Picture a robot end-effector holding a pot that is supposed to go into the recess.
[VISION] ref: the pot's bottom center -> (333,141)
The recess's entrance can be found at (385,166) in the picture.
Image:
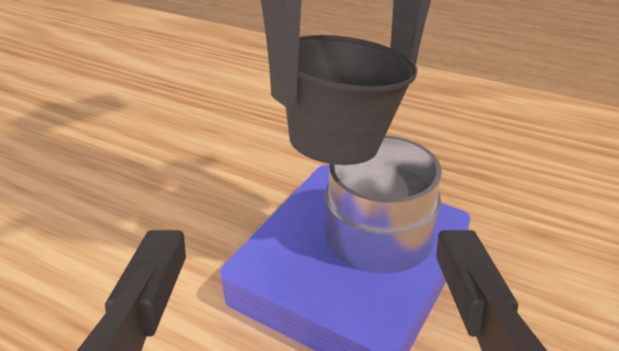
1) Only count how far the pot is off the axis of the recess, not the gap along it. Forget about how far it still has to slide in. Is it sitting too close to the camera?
No
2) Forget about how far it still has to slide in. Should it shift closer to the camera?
Yes
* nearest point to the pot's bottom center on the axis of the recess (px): (386,147)
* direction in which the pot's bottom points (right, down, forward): [-0.12, 0.85, 0.52]
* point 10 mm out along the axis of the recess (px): (386,150)
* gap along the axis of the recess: 12 mm
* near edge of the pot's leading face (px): (331,164)
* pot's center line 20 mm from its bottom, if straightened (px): (334,107)
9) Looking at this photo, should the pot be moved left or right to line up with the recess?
It should be moved right.
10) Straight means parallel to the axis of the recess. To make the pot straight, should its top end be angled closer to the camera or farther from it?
It should be angled closer to the camera.
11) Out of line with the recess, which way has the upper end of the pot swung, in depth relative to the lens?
Away from the lens
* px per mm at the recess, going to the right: 2.0
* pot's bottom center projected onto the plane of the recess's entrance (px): (333,161)
